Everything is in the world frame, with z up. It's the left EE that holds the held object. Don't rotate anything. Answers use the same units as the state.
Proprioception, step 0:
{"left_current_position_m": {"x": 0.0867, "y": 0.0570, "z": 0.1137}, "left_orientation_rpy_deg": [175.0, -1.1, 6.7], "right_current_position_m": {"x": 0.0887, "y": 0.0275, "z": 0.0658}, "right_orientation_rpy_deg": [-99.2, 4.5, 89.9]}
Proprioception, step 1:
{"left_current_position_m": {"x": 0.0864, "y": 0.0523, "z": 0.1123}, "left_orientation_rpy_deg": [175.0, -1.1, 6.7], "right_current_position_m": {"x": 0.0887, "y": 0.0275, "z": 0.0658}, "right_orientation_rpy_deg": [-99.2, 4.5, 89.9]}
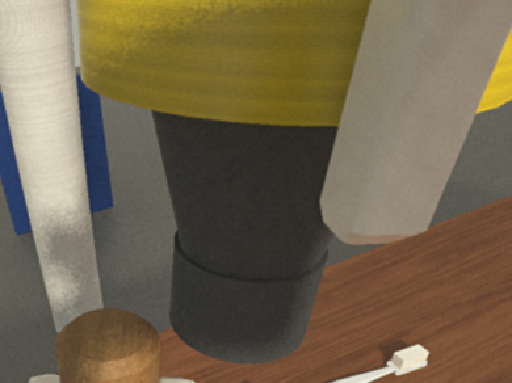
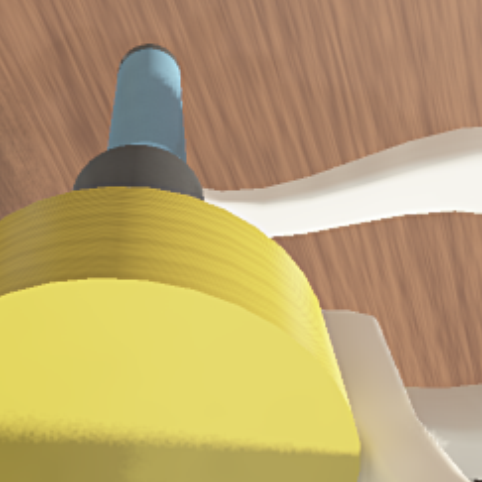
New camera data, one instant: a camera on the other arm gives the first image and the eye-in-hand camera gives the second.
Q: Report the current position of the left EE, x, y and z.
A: {"x": 0.0864, "y": 0.0523, "z": 0.1123}

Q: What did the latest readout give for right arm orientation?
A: [-99.2, 4.5, 89.9]

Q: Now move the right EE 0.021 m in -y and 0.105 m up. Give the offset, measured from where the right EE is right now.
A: {"x": 0.0000, "y": -0.0210, "z": 0.1050}

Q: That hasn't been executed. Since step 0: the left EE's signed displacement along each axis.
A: {"x": -0.0003, "y": -0.0047, "z": -0.0014}
